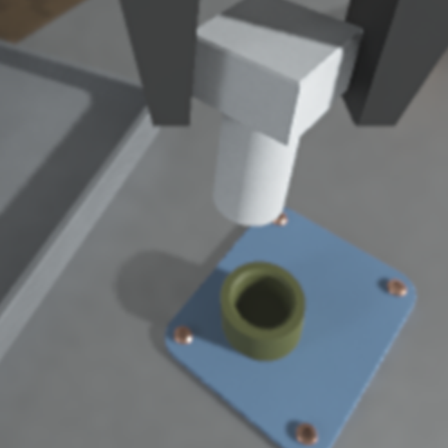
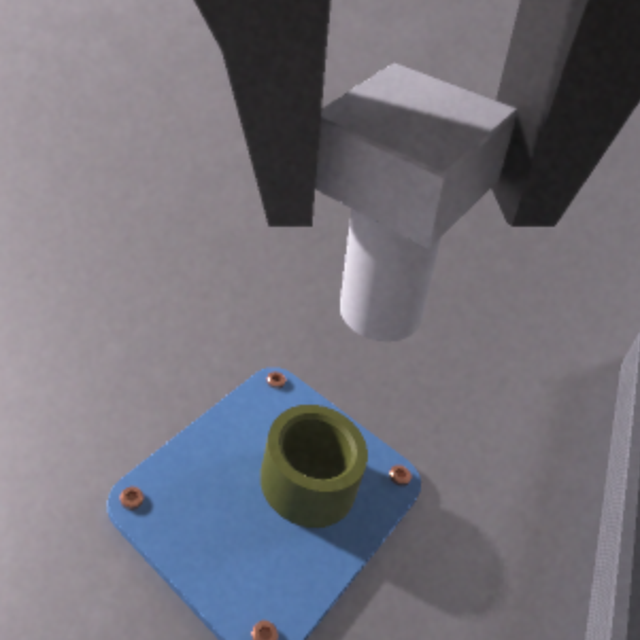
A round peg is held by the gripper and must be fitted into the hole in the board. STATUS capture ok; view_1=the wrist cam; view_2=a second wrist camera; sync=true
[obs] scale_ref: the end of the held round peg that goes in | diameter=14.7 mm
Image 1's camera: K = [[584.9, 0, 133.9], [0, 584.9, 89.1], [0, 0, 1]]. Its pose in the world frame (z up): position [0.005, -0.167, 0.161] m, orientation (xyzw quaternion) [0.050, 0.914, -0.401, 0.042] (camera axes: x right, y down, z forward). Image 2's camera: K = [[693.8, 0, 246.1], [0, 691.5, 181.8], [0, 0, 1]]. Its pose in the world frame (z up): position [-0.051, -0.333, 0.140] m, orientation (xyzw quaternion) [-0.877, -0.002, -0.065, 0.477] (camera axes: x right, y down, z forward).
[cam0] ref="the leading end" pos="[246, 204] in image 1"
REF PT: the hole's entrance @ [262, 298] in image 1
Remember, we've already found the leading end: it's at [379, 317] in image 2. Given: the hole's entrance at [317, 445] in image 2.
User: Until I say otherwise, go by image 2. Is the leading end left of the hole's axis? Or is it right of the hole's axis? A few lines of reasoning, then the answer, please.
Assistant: Leading end at [379, 317], hole at [317, 445]
Gap along the axis ≈ 39.4 mm
Pushed straight in, it lands at [338, 452]
Its miss has a component of 22.2 px right
Scale that way ≈ 4.82 px/mm
Offset = 22.2 / 4.82 = 4.6 mm
Final answer: right
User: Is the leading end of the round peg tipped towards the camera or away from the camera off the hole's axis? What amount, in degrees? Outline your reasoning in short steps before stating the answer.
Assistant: Leading end at [379, 317]
30 mm back along its center line: [402, 187]
If it were straight, that would be at [421, 179]
The difference has a component of 11.4 px towards the camera
At about 3.16 px/mm, that's 11.4 / 3.16 = 3.6 mm
Its tail end leans asin(3.6 / 30) = 7° that way, so its leading end points away from the camera
Final answer: away, 7 deg
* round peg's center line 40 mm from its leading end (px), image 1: [273, 50]
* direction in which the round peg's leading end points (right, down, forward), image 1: [0.00, 0.79, 0.61]
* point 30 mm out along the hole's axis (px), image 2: [344, 346]
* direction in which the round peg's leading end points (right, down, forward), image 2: [0.00, 0.79, 0.61]
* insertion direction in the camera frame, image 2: [-0.12, 0.84, 0.54]
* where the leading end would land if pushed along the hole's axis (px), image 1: [244, 294]
